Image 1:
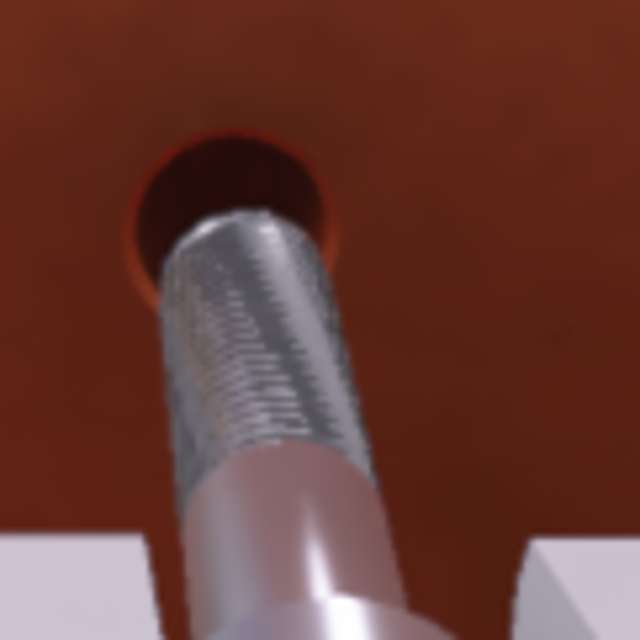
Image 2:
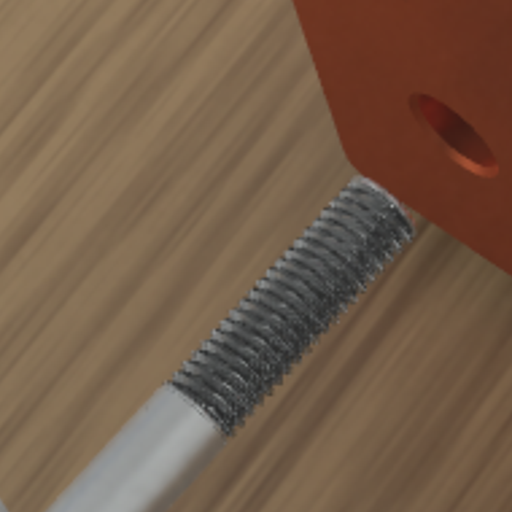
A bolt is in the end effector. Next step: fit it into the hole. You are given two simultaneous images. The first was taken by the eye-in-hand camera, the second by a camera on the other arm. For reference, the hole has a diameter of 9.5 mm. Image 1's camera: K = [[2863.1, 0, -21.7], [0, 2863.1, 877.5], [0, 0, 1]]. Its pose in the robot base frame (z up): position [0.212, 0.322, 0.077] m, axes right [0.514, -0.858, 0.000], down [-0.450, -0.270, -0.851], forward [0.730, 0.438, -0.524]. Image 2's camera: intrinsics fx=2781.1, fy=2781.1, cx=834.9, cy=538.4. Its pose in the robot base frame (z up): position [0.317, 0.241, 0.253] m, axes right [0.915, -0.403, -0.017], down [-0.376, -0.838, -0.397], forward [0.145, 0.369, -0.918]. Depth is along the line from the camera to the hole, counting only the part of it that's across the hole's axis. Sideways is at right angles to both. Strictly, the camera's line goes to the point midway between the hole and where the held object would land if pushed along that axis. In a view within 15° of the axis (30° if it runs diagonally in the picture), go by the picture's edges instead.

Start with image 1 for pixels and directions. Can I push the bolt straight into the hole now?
Yes. It's lined up and straight, so push it straight in.
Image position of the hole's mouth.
[231, 234]
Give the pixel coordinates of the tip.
[243, 291]
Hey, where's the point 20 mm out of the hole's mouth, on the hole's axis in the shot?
[253, 387]
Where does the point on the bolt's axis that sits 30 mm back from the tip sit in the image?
[290, 572]
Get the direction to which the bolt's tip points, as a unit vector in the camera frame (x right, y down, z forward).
[0.02, -0.52, 0.85]
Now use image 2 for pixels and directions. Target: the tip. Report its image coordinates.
[386, 205]
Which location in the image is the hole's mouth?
[453, 135]
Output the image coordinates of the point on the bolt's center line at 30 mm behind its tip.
[167, 443]
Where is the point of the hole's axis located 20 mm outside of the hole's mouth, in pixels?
[311, 288]
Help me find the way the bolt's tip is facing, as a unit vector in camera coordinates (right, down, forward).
[0.59, -0.74, 0.31]
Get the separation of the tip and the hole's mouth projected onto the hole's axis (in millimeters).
10 mm
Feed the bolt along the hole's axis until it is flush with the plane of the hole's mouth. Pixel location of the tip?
[453, 132]
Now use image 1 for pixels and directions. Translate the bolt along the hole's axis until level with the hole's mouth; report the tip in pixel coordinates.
[233, 223]
